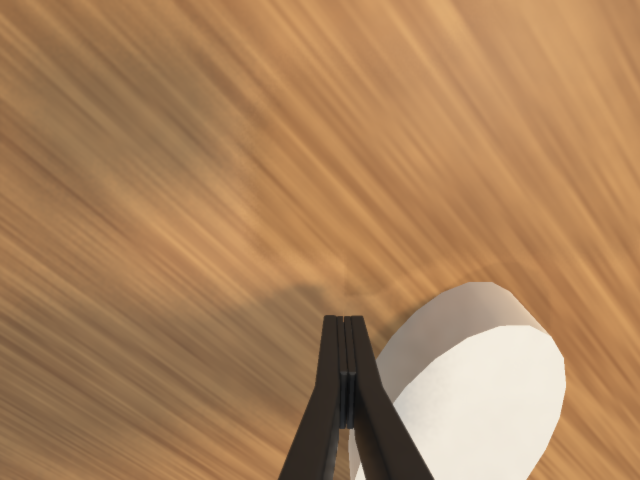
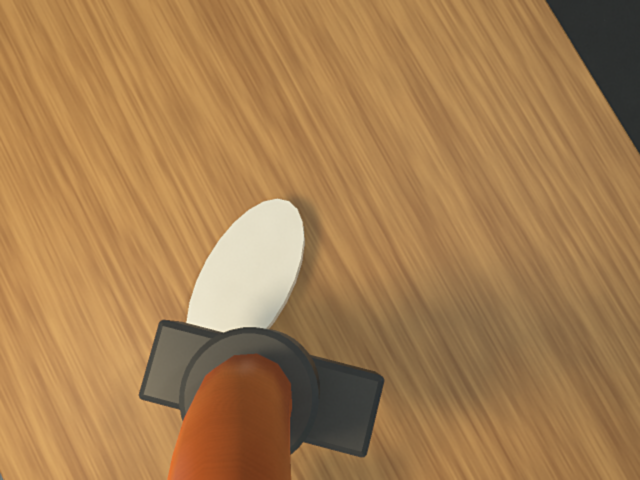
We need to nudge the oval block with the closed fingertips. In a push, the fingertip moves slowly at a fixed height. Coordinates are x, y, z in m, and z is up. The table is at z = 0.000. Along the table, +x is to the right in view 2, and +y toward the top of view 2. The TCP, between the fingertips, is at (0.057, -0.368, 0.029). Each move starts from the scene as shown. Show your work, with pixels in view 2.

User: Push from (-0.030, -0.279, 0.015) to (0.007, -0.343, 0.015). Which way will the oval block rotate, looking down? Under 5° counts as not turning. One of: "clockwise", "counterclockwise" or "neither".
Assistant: Center of mass: (247, 281)
Path: (169, 257) to (215, 340)
Looking along the push, its line passes 0.043 m right of the center of mass.
Pushing on the right turns it counterclockwise.
Answer: counterclockwise

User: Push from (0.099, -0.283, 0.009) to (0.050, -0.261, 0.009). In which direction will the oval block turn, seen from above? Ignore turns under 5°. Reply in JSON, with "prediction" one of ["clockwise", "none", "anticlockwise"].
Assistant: Center of mass: (247, 281)
Path: (333, 264) to (272, 235)
Looking along the push, its line passes 0.042 m right of the center of mass.
Pushing on the right turns it counterclockwise.
Answer: {"prediction": "anticlockwise"}

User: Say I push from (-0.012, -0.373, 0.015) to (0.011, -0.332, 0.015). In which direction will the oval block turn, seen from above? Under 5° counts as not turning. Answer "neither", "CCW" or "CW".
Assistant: Center of mass: (247, 281)
Path: (190, 379) to (220, 326)
The line of the push goes through the center of mass.
That leaves almost no lever to turn it.
Answer: neither
